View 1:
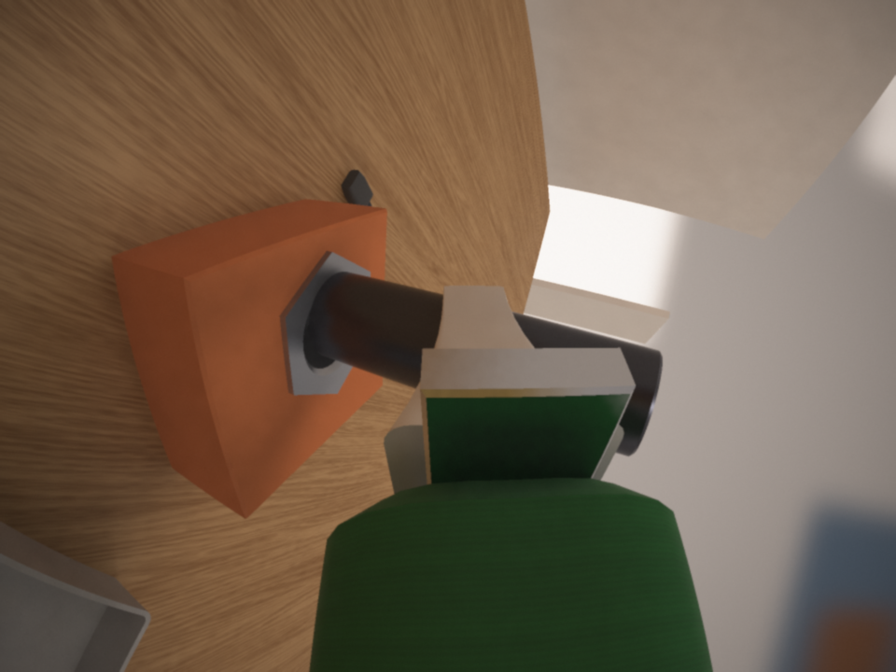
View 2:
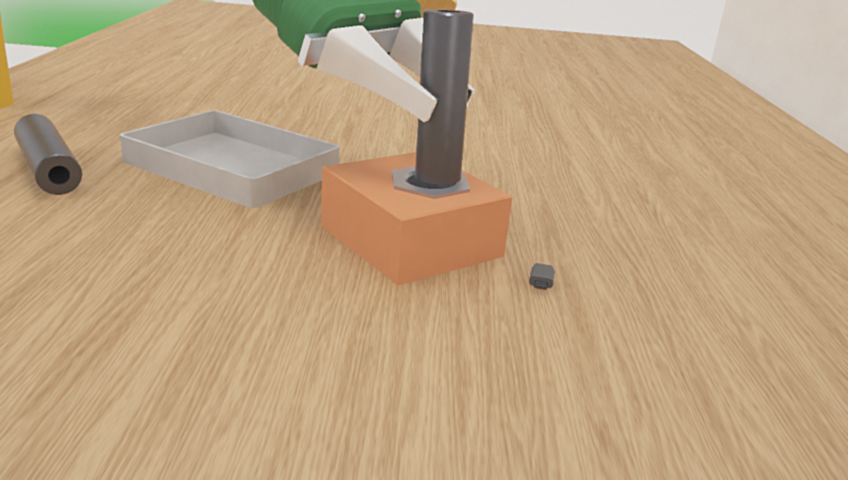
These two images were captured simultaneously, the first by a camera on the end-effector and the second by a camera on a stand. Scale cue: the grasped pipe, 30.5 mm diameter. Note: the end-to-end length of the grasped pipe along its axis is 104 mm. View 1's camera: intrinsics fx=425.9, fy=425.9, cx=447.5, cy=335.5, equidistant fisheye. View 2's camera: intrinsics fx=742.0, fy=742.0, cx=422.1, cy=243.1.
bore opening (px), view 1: (334, 328)
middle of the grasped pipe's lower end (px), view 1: (338, 314)
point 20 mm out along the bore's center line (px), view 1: (382, 342)
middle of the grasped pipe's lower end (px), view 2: (437, 177)
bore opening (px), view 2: (430, 179)
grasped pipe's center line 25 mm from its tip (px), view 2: (440, 139)
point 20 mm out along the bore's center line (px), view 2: (432, 149)
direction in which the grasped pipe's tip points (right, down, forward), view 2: [-0.05, 0.92, 0.38]
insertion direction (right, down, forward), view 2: [-0.08, 0.90, 0.43]
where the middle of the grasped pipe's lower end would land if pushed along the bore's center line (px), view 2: (437, 178)
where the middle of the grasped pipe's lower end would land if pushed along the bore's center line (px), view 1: (335, 313)

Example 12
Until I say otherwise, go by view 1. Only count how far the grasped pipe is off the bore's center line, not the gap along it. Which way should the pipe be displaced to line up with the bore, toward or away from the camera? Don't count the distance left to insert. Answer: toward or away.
away

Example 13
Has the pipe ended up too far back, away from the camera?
No

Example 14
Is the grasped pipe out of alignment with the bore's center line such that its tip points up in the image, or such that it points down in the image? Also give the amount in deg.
1° up

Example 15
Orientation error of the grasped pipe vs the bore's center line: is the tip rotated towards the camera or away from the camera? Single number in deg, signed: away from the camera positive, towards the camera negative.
3

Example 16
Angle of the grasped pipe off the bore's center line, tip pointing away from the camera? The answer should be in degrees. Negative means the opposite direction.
3

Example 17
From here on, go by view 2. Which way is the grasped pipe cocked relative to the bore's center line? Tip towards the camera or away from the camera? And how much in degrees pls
3° towards

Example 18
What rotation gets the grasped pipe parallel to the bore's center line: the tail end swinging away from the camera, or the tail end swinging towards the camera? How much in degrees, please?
3° towards
